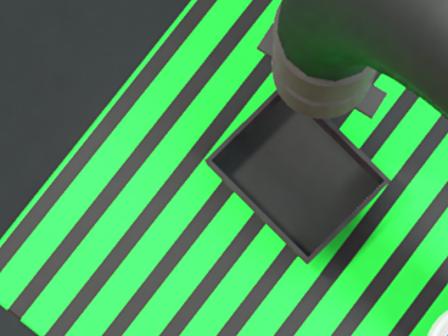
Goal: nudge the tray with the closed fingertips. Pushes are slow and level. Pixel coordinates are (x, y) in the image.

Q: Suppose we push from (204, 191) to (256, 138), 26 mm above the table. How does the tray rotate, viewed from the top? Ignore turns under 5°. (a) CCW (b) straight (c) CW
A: c
